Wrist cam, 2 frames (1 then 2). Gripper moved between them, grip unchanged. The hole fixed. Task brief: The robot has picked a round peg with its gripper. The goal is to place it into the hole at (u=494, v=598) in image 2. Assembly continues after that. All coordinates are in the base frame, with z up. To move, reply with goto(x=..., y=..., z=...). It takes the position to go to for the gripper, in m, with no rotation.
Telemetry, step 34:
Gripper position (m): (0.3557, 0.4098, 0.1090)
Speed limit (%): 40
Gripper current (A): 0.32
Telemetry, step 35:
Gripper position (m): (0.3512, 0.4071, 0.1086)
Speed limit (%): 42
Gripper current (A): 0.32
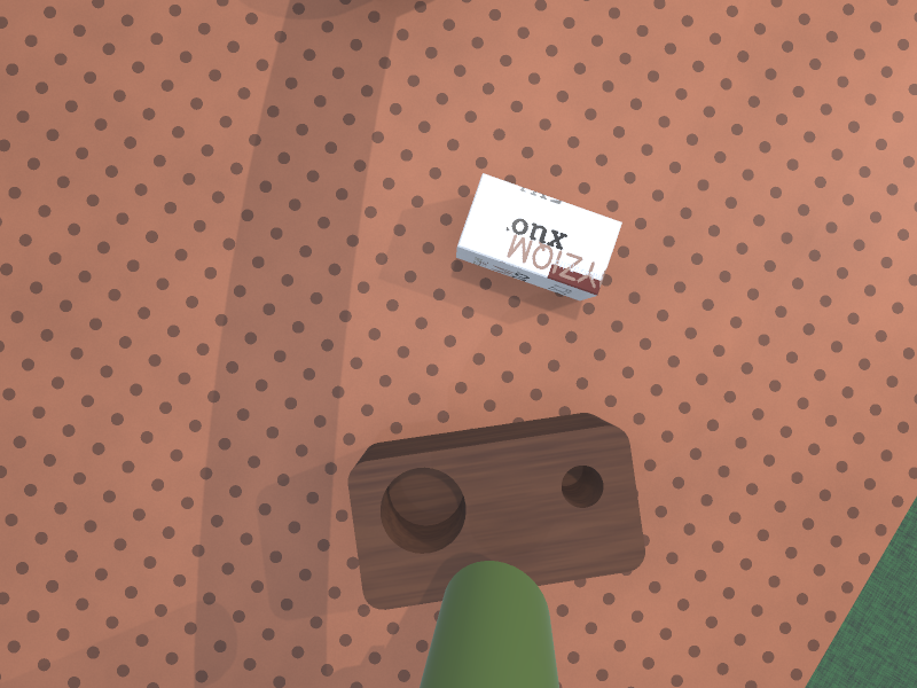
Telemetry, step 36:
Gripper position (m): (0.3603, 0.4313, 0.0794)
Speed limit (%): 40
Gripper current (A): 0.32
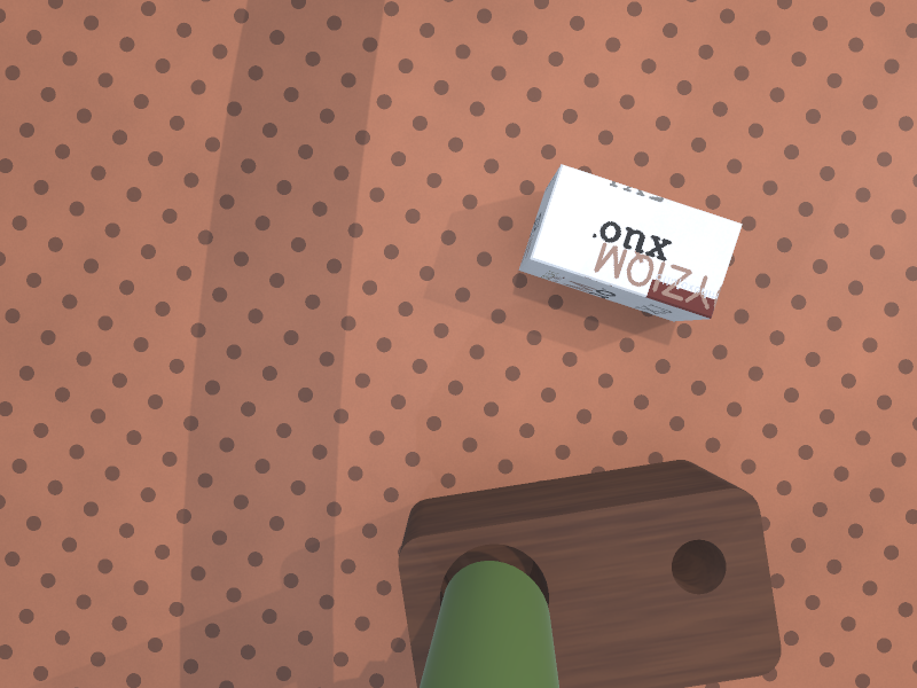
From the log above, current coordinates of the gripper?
(0.3603, 0.4313, 0.0794)

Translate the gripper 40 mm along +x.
goto(x=0.4003, y=0.4313, z=0.0794)

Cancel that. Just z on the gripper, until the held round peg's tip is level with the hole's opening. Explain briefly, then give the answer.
Now at (0.3603, 0.4313, 0.0794)
Move by (0.0000, 0.0000, -0.0045)
x: 0.3603 + 0.0000 = 0.3603
y: 0.4313 + 0.0000 = 0.4313
z: 0.0794 - 0.0045 = 0.0749
Answer: goto(x=0.3603, y=0.4313, z=0.0749)

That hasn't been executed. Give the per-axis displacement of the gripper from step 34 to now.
(0.0046, 0.0215, -0.0296)
